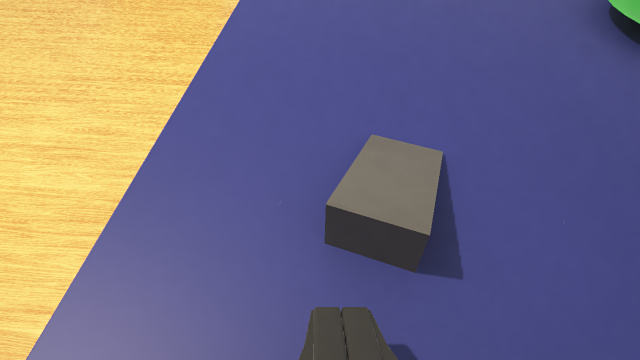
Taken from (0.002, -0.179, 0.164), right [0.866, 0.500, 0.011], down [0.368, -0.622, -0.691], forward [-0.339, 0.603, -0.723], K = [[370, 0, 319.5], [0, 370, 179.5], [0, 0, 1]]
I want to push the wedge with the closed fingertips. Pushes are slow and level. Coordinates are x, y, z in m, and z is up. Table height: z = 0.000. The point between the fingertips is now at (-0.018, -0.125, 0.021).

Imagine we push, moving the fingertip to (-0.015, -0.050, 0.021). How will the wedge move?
It slides, and turns counterclockwise by about 25° (seen from above).

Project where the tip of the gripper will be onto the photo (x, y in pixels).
(414, 203)

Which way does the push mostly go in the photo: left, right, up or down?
up
